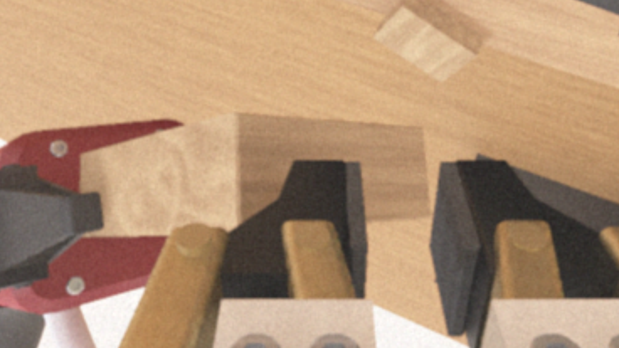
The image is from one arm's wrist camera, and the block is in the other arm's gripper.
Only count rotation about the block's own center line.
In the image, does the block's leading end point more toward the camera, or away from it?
toward
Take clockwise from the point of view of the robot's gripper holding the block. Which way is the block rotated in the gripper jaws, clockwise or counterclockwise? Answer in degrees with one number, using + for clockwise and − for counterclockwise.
-8
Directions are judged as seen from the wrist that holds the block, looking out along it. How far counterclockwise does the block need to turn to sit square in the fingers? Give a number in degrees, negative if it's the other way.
-8
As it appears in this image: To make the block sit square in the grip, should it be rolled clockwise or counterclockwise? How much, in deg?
counterclockwise, 8°
